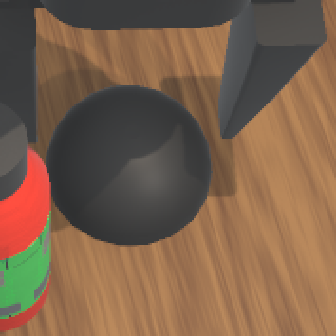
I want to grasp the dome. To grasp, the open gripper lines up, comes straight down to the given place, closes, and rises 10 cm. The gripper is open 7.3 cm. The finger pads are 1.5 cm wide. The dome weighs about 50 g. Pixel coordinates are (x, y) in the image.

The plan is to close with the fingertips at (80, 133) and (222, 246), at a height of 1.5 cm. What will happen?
A finger hits the dome on the way in.
